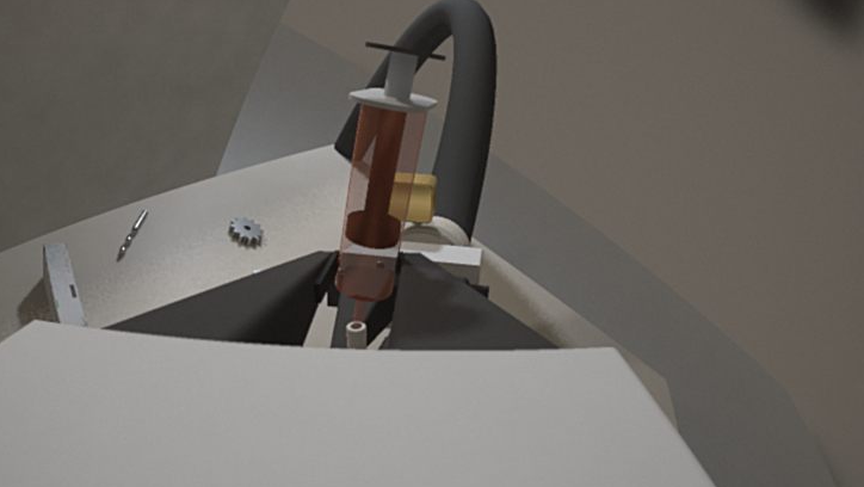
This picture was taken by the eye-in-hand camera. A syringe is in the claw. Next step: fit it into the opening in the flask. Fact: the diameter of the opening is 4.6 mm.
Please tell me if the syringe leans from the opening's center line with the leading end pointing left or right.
Left
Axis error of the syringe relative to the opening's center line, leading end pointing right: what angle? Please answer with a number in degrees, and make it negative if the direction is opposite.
-9
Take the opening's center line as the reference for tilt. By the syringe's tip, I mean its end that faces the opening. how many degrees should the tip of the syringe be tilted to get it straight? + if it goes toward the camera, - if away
+3°
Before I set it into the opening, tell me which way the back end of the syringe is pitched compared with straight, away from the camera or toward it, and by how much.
Toward the camera by 3°
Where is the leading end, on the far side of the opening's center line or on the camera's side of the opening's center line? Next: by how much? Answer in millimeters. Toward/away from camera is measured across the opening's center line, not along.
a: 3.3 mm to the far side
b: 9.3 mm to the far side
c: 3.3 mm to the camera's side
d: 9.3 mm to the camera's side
c
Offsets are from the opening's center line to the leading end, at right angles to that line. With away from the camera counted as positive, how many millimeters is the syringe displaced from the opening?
-3.3 mm
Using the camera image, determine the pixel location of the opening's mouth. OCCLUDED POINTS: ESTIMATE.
[356, 326]
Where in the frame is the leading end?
[357, 324]
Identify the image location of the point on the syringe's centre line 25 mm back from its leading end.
[367, 265]
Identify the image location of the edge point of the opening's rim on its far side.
[356, 323]
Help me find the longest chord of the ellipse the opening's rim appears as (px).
12
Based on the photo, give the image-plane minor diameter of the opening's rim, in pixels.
6
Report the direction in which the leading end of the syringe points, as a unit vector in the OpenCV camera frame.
[-0.19, 0.89, 0.41]
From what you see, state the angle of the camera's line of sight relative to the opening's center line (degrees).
58
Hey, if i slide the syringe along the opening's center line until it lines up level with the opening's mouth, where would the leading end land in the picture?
[357, 330]
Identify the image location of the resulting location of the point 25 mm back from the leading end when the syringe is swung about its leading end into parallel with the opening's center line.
[355, 262]
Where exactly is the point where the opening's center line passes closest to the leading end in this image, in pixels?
[355, 319]
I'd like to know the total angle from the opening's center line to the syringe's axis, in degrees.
10
